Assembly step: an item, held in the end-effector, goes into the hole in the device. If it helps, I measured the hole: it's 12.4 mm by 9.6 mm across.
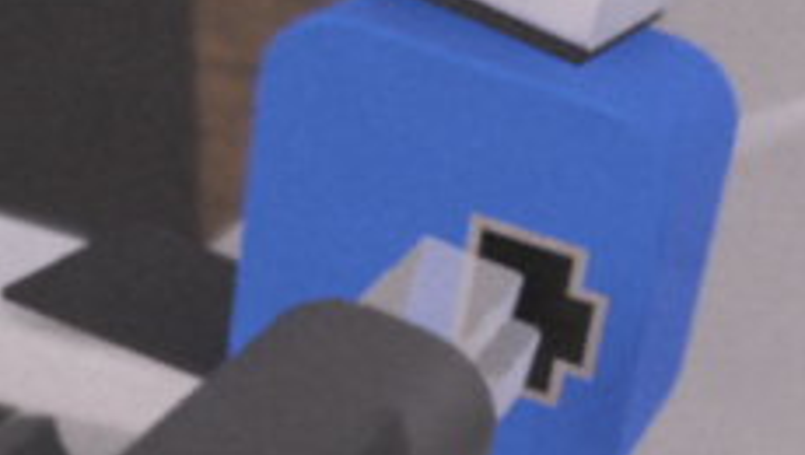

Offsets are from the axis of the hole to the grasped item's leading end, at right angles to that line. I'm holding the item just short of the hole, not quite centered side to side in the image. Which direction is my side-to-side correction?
Leftward.

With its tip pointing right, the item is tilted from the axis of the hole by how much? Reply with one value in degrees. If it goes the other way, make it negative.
-0.9

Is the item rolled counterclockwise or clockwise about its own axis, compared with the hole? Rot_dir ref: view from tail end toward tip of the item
Clockwise

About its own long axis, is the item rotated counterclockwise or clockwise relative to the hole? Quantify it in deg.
Clockwise, 6.4 deg

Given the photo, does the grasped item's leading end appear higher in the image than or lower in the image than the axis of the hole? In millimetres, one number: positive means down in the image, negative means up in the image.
-6

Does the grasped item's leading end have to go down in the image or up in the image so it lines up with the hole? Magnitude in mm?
Down, 6 mm
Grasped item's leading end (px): [453, 327]
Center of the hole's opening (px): [515, 312]
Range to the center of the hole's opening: 16.2 cm
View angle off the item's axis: 29.4 deg
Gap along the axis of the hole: 21 mm
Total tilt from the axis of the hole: 1.3 deg
